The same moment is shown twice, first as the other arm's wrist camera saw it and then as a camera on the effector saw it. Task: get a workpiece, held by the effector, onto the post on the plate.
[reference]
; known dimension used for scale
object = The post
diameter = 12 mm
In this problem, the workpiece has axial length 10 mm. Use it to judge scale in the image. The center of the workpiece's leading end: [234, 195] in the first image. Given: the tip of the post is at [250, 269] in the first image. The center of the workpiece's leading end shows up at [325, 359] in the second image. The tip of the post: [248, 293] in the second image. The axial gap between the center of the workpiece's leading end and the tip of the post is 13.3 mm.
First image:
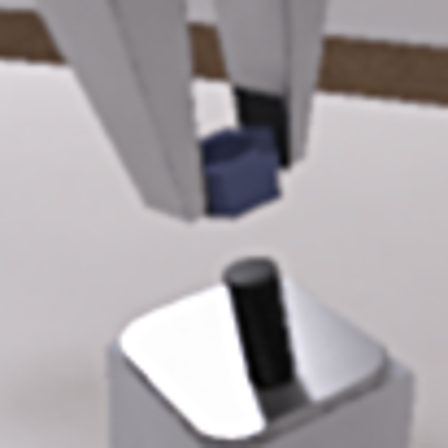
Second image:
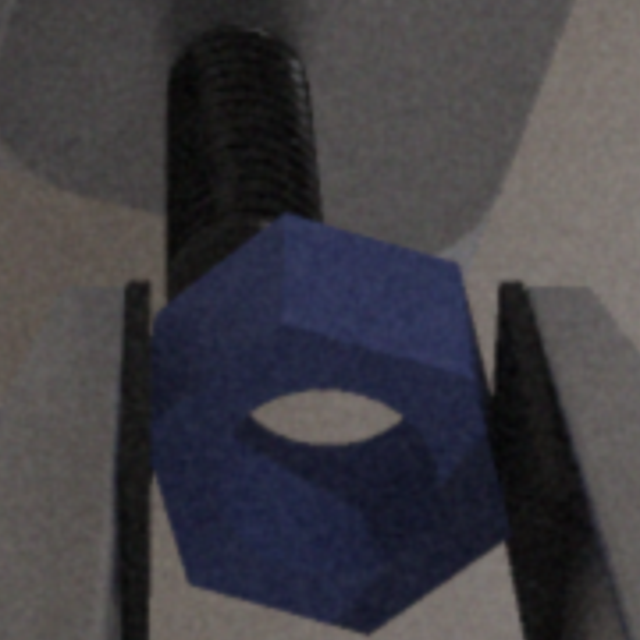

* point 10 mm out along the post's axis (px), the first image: [241, 224]
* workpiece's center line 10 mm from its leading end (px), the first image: [223, 150]
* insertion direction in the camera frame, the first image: [0.15, 0.89, 0.42]
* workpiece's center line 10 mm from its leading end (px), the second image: [326, 481]
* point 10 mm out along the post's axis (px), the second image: [253, 396]
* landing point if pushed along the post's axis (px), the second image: [311, 225]
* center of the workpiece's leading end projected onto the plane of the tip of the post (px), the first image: [245, 253]

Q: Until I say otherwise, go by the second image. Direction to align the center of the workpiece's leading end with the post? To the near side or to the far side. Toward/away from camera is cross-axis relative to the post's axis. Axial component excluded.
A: far side

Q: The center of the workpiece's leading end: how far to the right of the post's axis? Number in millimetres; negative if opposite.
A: 5

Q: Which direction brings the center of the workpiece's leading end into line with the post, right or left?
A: left

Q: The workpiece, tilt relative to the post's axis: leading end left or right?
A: right

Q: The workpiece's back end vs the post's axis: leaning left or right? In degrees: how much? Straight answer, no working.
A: left, 4°
